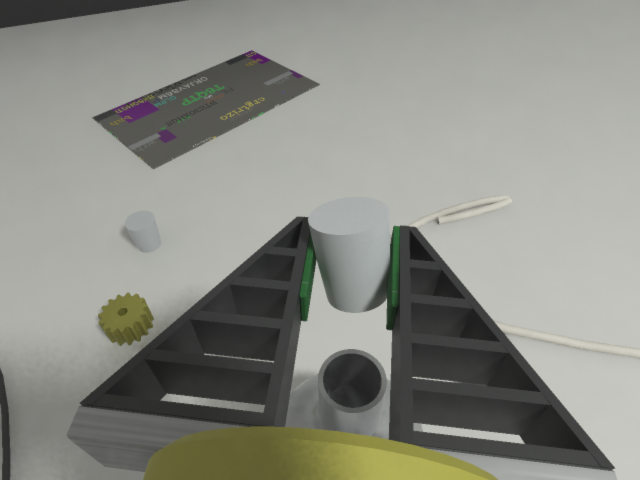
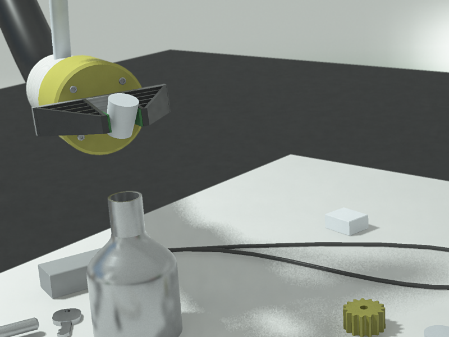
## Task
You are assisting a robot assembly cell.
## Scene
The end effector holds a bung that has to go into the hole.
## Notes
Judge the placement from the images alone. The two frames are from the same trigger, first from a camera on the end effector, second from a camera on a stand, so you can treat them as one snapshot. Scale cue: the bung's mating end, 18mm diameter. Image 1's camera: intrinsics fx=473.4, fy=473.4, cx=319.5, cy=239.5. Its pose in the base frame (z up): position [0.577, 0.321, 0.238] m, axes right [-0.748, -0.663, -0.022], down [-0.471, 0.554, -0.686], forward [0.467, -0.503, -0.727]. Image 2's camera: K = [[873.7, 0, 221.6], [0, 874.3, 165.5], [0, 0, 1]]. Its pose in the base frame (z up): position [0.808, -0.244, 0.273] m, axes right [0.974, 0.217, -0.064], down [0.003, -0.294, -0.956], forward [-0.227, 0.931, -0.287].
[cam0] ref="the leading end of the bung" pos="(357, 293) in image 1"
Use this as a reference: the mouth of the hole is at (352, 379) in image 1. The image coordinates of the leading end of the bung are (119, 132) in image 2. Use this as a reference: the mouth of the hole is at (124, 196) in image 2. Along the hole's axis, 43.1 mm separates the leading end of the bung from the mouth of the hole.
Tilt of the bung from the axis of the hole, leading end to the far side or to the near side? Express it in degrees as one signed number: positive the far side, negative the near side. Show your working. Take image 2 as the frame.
If it were straight, the bung would be seen about 76° from end-on
It's seen about 63° from end-on
Its top leans 76 - 63 = 13° to the near side, so its leading end points to the far side
=> 13
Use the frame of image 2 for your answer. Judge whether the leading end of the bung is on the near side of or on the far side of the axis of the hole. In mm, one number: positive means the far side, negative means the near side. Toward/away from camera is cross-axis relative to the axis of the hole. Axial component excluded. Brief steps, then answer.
Image 2: leading end at (119, 132), hole at (124, 196)
Image 1: leading end at (357, 293), hole at (352, 379)
Let g be the gap along the axis, d the offset away from image 2's camera, and s the offset to the right in image 2
s ≈ 0.5 mm
In image 2 it looks 40.4 mm out along the axis: 0.95 g + 0.31 d = 40.4
In image 1 it looks 21.4 mm out along the axis: 0.45 g - 0.86 d + 0.24 s = 21.4
Solving: g = 43.2 mm, d = -2.1 mm
=> -2.1
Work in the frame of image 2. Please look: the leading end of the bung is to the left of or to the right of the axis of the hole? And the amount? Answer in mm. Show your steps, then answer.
Leading end at (119, 132), hole at (124, 196)
Gap along the axis ≈ 43.1 mm
Pushed straight in, it lands at (125, 197)
Its miss has a component of 0.7 px right
Scale that way ≈ 1.56 px/mm
Offset = 0.7 / 1.56 = 0.4 mm
=> 0.4 mm right
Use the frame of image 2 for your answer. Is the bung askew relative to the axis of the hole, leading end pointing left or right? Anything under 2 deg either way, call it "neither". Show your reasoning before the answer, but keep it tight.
Leading end at (119, 132)
20 mm back along its center line: (123, 104)
If it were straight, that would be at (115, 101)
The difference has a component of 6.7 px right
At about 1.62 px/mm, that's 6.7 / 1.62 = 4.1 mm
Its top leans asin(4.1 / 20) = 12° that way, so its leading end points left
=> left
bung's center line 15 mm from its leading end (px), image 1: (351, 243)
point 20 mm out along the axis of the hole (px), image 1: (354, 347)
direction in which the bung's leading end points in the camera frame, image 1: [0.13, 0.86, 0.49]
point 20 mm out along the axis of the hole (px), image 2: (121, 167)
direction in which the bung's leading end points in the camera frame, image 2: [-0.18, 0.87, 0.47]
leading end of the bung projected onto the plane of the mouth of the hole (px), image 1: (352, 373)
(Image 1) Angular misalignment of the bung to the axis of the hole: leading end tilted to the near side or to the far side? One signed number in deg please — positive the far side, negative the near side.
-16
